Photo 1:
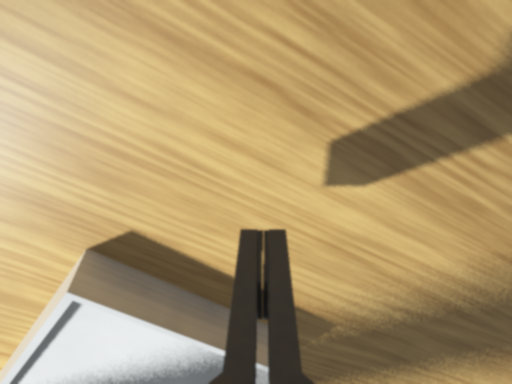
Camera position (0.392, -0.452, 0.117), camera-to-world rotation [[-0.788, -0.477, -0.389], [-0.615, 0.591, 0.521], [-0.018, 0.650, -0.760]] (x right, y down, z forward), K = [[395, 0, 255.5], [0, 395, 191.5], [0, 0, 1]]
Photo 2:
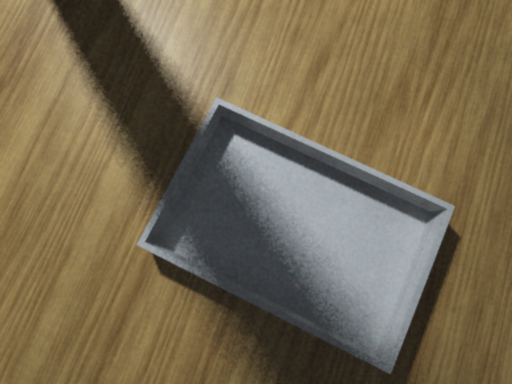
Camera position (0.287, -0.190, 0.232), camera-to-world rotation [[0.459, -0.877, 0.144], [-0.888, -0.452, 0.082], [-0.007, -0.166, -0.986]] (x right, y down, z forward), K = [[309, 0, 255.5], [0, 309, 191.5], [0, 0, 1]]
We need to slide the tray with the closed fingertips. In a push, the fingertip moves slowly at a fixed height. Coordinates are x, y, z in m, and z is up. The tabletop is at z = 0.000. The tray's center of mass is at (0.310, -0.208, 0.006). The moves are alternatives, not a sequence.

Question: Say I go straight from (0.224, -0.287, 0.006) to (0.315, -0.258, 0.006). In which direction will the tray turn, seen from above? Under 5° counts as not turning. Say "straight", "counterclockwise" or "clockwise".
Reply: counterclockwise

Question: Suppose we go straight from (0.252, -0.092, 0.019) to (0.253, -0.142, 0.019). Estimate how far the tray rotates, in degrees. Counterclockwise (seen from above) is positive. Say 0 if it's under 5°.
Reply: 9

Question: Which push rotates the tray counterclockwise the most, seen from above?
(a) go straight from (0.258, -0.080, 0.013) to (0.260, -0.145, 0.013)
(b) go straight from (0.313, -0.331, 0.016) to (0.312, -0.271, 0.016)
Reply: (a)
